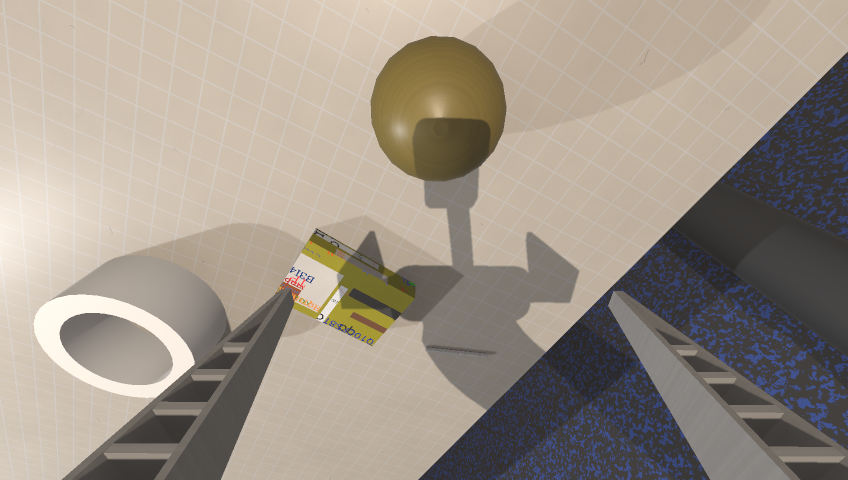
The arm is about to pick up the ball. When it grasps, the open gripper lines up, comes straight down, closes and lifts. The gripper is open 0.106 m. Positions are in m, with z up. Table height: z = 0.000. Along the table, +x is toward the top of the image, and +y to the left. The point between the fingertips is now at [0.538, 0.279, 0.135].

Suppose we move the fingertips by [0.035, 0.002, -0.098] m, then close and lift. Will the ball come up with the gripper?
Yes

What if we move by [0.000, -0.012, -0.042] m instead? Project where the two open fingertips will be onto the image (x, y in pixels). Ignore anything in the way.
[352, 235] and [593, 237]

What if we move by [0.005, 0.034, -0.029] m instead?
[230, 239] and [495, 241]

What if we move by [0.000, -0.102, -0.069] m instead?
[538, 208] and [746, 210]
